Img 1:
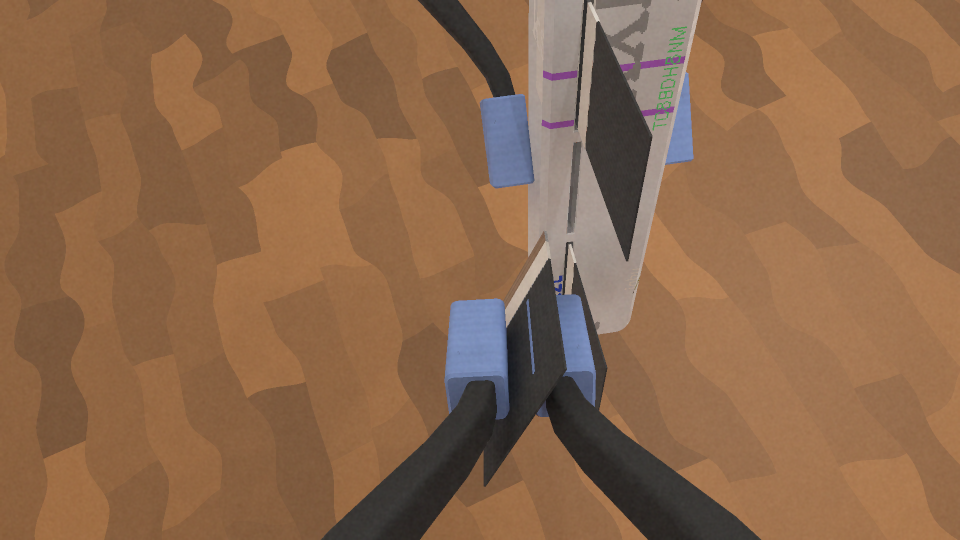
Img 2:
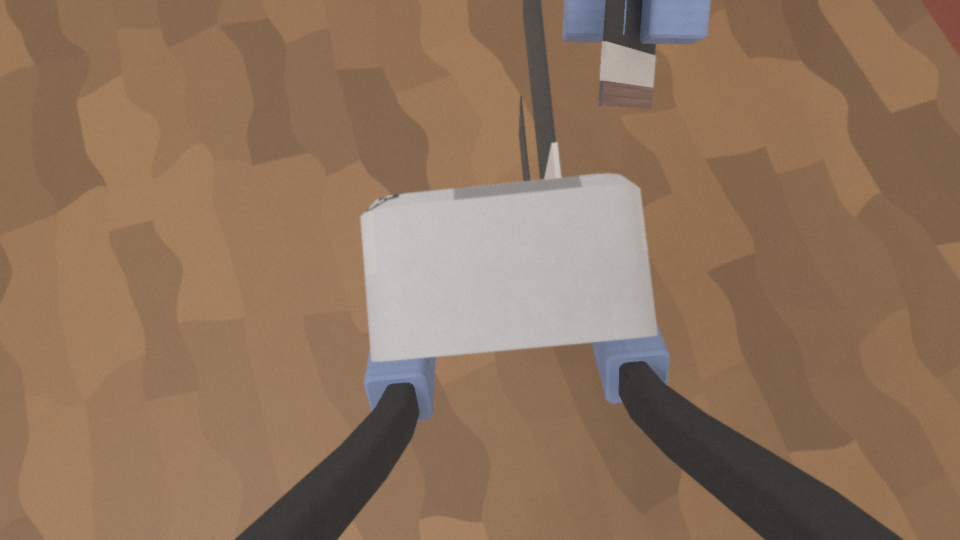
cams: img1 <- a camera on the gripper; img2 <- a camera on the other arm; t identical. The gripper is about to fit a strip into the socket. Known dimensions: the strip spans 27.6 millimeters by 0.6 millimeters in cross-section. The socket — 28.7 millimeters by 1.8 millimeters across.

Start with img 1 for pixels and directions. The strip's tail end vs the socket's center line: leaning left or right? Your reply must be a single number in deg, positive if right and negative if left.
-3
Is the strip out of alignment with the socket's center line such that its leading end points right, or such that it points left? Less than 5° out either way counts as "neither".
neither
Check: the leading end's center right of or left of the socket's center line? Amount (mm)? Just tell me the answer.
17.4 mm left
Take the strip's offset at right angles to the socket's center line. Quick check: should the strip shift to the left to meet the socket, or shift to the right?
It should shift to the right.
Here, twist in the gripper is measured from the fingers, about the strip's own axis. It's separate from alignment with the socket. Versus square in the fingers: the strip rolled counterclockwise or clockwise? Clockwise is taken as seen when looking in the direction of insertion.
Clockwise
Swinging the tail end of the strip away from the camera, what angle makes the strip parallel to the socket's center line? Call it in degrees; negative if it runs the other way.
20
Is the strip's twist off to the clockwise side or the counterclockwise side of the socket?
clockwise
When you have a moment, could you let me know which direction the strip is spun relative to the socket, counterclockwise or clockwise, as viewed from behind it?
Clockwise
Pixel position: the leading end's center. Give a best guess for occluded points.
(513, 285)
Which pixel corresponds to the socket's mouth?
(574, 191)
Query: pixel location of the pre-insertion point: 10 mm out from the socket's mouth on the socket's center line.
(584, 224)
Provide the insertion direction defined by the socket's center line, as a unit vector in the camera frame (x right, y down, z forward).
[-0.14, -0.77, 0.62]
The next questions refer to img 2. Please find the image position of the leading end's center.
(627, 107)
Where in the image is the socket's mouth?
(541, 249)
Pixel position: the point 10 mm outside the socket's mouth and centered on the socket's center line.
(535, 194)
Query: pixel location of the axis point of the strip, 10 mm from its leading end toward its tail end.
(631, 49)
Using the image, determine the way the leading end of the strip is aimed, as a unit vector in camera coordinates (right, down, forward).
[-0.02, 0.97, 0.23]
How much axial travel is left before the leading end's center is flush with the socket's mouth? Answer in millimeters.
24.1 mm
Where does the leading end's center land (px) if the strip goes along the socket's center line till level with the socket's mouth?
(643, 239)
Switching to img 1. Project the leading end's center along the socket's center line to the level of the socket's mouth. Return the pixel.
(495, 200)
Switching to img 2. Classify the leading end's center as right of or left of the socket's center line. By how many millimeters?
17.9 mm right
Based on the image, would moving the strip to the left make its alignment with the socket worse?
No
